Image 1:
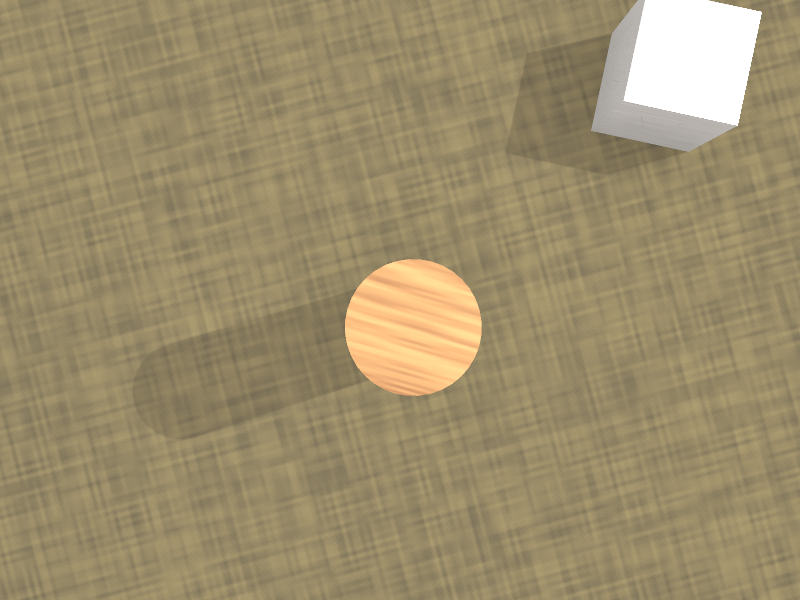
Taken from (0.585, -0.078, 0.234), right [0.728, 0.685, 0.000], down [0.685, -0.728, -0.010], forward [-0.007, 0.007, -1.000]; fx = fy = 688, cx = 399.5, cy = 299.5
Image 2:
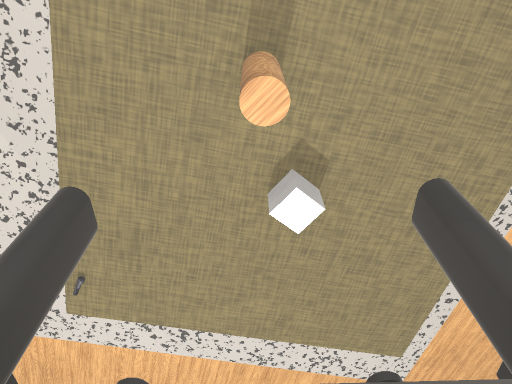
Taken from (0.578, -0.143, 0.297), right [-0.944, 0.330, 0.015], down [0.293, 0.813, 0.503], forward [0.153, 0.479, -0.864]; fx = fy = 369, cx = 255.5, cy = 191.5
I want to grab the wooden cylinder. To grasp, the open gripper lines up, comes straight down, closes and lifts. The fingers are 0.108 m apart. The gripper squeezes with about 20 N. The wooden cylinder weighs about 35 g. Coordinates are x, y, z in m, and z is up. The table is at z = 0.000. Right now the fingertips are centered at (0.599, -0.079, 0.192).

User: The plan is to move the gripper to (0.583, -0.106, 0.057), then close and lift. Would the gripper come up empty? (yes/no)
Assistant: yes

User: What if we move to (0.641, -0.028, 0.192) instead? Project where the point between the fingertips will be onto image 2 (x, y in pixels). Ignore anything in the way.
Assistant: (200, 332)

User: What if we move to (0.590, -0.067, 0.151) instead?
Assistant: (280, 172)
